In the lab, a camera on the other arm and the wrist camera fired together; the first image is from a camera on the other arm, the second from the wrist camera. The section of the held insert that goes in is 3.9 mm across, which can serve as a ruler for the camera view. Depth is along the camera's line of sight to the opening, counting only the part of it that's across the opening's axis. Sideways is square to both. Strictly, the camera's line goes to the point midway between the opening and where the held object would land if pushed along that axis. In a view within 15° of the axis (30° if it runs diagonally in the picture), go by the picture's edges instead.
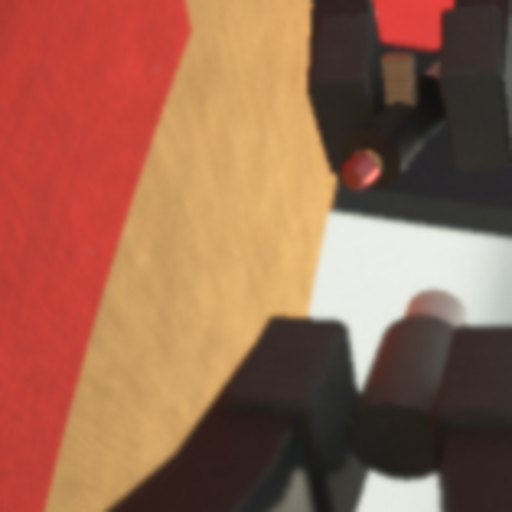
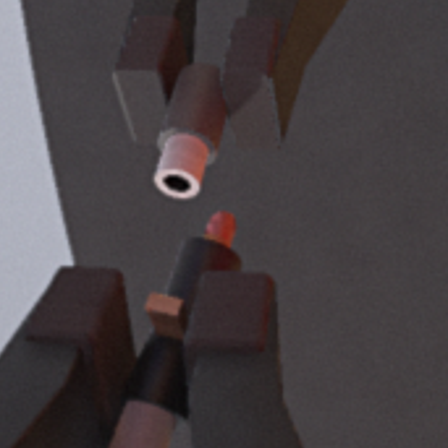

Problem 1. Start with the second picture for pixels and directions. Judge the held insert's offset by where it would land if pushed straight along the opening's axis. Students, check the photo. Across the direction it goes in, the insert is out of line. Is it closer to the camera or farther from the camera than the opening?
Closer
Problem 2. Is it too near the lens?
Yes
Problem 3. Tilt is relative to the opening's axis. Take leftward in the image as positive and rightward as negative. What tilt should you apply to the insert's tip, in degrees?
7°
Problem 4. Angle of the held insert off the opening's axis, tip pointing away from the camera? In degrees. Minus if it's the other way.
-4
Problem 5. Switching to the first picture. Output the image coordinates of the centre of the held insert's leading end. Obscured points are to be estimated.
(351, 178)
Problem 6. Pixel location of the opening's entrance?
(437, 315)
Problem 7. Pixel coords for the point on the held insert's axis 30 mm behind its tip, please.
(425, 103)
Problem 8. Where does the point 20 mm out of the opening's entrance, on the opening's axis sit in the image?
(461, 236)
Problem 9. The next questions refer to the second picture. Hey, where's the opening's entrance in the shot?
(176, 183)
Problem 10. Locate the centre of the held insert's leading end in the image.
(226, 216)
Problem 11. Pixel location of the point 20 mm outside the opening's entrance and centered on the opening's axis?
(148, 284)
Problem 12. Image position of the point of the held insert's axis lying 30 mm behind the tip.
(154, 406)
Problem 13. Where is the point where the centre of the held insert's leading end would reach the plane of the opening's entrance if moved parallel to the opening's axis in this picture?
(242, 142)
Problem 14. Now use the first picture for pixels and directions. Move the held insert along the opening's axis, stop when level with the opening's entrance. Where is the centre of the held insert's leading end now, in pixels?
(321, 229)
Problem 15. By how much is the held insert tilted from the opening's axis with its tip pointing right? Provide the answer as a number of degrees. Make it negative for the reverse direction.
-7
